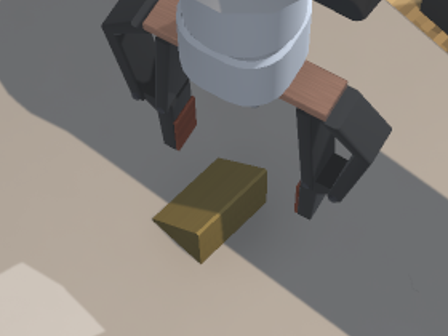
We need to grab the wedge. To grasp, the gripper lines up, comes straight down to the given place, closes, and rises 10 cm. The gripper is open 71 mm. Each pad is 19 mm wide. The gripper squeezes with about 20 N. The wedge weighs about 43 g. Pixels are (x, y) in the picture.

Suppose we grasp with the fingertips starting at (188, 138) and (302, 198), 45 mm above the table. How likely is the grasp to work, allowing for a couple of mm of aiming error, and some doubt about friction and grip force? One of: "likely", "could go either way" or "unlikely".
unlikely
